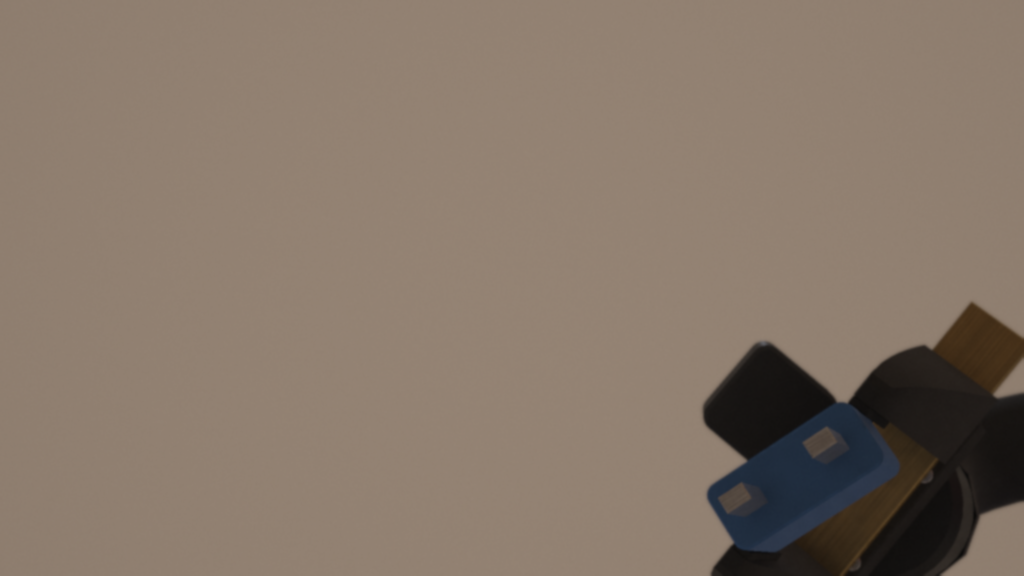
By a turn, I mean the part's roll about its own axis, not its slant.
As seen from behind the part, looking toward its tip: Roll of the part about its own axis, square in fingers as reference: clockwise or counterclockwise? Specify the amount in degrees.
Counterclockwise, 18°
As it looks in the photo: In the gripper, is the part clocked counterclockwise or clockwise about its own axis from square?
Clockwise
